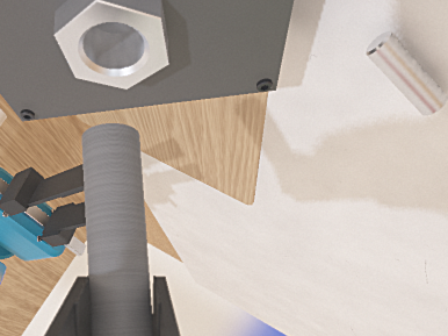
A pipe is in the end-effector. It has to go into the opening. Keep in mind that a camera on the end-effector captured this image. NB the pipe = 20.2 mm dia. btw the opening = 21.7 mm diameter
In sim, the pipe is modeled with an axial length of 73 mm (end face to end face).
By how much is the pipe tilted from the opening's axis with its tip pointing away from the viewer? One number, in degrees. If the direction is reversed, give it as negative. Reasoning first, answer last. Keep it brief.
If it were straight, the pipe would be seen about 59° from end-on
It's seen about 64° from end-on
Its rear end leans 64 - 59 = 5° away from the viewer, so its tip points toward the viewer
Answer: -5

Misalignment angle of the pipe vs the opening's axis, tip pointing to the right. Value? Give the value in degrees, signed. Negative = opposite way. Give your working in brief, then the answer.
Tip at (110, 137)
50 mm back along its center line: (119, 279)
If it were straight, that would be at (108, 277)
The difference has a component of 11.2 px to the right
At about 3.08 px/mm, that's 11.2 / 3.08 = 3.6 mm
Its rear end leans asin(3.6 / 50) = 4° that way, so its tip points to the left
Answer: -4

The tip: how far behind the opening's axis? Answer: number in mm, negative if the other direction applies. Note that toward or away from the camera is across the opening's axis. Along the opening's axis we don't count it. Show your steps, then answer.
Tip at (110, 137), opening at (113, 51)
Gap along the axis ≈ 29.2 mm
Pushed straight in, it lands at (112, 66)
Its miss has a component of 14.7 px away from the viewer
Scale that way ≈ 2.05 px/mm
Offset = 14.7 / 2.05 = 7.2 mm
Answer: 7.2
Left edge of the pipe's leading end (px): (81, 138)
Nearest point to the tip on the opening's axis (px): (112, 125)
